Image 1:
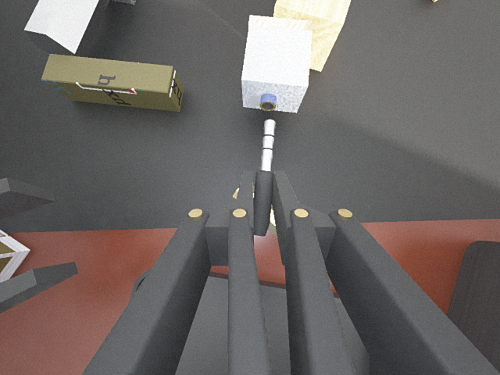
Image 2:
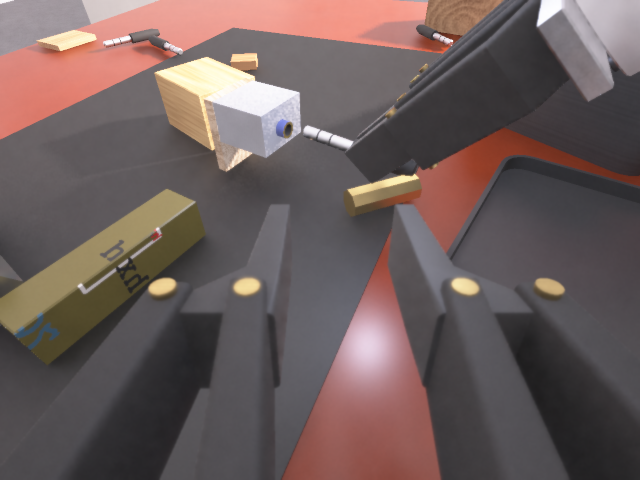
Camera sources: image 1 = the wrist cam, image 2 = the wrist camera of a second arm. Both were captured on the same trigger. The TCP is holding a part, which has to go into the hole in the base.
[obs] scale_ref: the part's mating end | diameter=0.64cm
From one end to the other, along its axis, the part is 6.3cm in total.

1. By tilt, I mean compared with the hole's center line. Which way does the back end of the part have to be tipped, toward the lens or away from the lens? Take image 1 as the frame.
Toward the lens

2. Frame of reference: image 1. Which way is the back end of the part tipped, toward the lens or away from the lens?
Away from the lens

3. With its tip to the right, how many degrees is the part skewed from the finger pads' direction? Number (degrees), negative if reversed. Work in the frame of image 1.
6

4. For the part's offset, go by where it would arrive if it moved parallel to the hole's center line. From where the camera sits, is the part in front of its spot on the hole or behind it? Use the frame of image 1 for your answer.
in front

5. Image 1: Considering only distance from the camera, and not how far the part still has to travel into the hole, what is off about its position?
It is too close to the camera
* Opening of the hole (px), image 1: [267, 106]
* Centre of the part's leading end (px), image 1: [270, 121]
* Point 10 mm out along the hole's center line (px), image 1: [265, 122]
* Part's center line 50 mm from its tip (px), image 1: [261, 210]
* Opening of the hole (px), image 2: [288, 130]
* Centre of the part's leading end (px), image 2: [304, 130]
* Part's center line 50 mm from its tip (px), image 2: [389, 161]
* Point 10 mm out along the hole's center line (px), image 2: [303, 134]
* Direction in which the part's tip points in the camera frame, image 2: [-0.85, -0.40, 0.34]
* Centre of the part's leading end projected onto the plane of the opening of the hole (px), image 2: [290, 126]
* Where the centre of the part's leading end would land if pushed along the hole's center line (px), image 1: [271, 105]
